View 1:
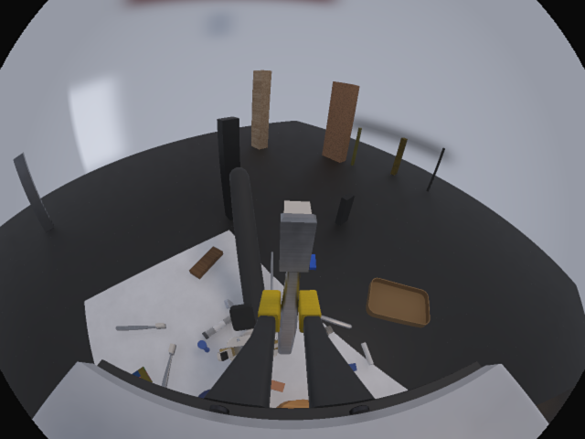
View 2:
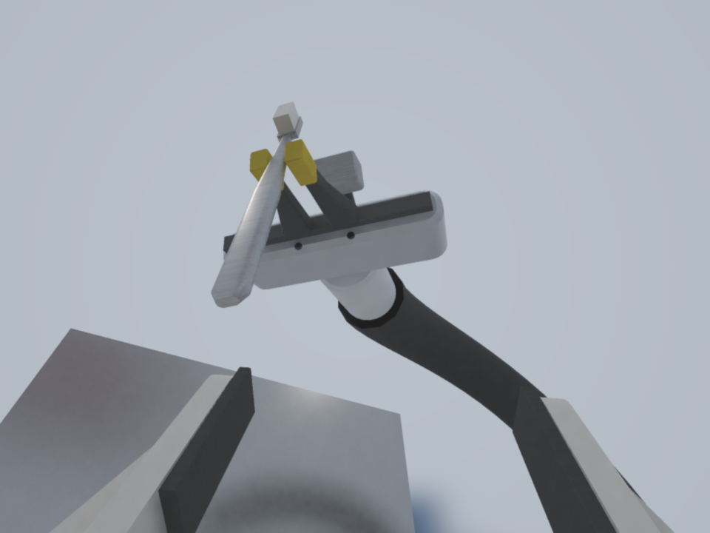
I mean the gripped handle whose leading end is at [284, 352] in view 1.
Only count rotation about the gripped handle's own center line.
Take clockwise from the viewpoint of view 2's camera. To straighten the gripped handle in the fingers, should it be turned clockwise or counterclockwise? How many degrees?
0.7° counterclockwise

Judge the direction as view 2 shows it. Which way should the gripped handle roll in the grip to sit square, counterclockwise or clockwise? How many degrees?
0.7° counterclockwise

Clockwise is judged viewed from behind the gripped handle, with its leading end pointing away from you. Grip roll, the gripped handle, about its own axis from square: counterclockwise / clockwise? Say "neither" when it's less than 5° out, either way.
neither
